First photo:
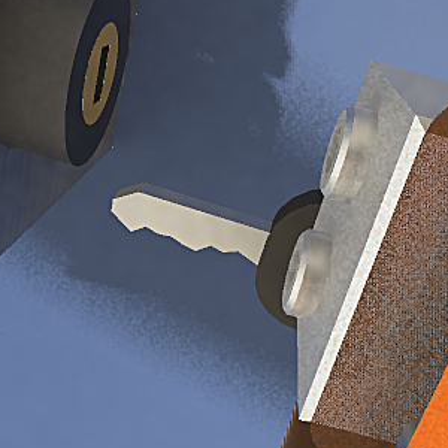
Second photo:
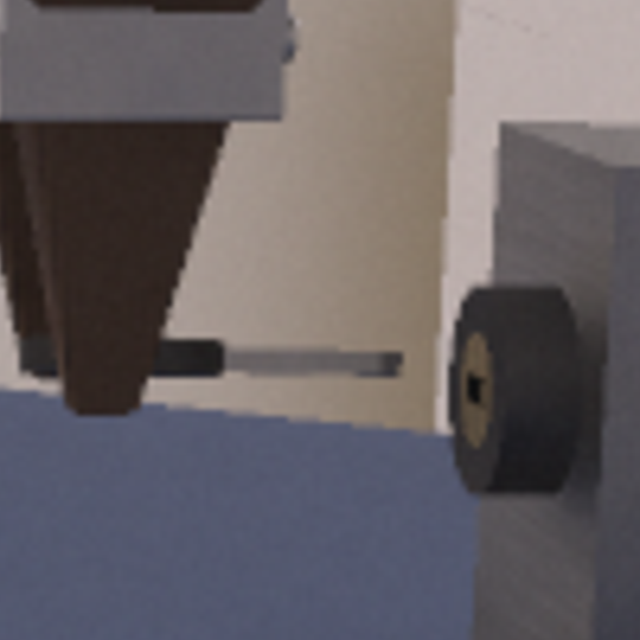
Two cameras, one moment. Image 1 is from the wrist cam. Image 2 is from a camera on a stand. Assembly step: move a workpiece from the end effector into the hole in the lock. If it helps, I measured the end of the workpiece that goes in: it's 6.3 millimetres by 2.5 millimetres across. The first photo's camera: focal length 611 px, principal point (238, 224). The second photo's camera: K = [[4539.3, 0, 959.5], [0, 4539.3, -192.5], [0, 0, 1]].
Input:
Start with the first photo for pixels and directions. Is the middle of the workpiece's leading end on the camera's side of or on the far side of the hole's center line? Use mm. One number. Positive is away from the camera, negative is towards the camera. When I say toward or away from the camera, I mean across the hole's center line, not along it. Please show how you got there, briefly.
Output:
The first photo: tip at (115, 200), hole at (100, 74)
The second photo: tip at (399, 364), hole at (476, 390)
Let g be the gap along the axis, d the offset away from the first photo's camera, and s the offset downward in the first photo
s ≈ 14.5 mm
In the first photo it looks 5.3 mm out along the axis: 0.97 g + 0.25 d - 0.02 s = 5.3
In the second photo it looks -2.8 mm across the axis (down is positive): 0.88 d - 0.48 s = -2.8
Solving: g = 4.5 mm, d = 4.7 mm
Final answer: 4.7

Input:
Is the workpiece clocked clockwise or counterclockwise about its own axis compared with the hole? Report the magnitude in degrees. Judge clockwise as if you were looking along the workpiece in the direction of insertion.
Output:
counterclockwise, 11 deg

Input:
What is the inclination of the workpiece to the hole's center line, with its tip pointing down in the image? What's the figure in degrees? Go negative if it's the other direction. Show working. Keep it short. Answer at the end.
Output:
Tip at (115, 200)
20 mm back along its center line: (263, 246)
If it were straight, that would be at (265, 241)
The difference has a component of 4.4 px down in the image
At about 7.72 px/mm, that's 4.4 / 7.72 = 0.6 mm
Its rear end leans asin(0.6 / 20) = 2° that way, so its tip points up in the image
Final answer: -2

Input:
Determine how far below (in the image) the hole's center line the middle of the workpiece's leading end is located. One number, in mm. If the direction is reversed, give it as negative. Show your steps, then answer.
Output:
Tip at (115, 200), hole at (100, 74)
Gap along the axis ≈ 4.6 mm
Pushed straight in, it lands at (81, 190)
Its miss has a component of 117.1 px down in the image
Scale that way ≈ 8.09 px/mm
Offset = 117.1 / 8.09 = 14.5 mm
Final answer: 14.5

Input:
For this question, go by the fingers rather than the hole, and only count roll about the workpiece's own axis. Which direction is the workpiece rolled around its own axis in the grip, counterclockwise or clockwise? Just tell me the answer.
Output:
counterclockwise
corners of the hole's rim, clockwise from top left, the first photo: (101, 47), (109, 44), (100, 99), (92, 105)
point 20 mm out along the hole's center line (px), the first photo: (262, 119)
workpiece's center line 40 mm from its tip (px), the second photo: (34, 355)
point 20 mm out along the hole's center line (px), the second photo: (293, 390)
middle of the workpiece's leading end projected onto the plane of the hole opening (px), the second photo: (439, 364)

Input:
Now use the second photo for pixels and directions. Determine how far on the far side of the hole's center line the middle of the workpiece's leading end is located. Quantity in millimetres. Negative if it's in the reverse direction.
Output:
15.0

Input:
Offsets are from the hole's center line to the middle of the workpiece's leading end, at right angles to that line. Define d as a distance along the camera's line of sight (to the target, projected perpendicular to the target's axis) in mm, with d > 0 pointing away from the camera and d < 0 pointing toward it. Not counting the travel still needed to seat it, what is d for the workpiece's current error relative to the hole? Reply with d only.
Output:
15.0

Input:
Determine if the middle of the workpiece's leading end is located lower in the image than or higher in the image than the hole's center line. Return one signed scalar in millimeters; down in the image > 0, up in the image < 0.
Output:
-2.7

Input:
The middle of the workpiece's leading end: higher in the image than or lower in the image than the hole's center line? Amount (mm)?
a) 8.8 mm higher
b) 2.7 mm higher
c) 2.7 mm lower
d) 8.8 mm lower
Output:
b
